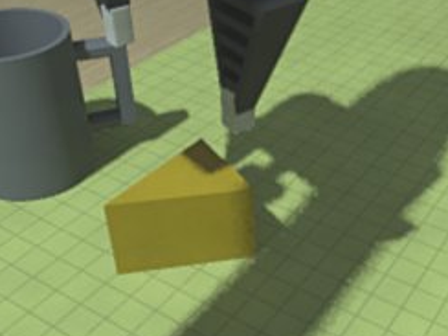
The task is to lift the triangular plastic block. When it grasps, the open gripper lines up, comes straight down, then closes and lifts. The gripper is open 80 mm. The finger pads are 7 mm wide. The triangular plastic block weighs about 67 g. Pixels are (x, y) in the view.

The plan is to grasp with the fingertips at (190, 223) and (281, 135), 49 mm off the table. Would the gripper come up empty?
Yes
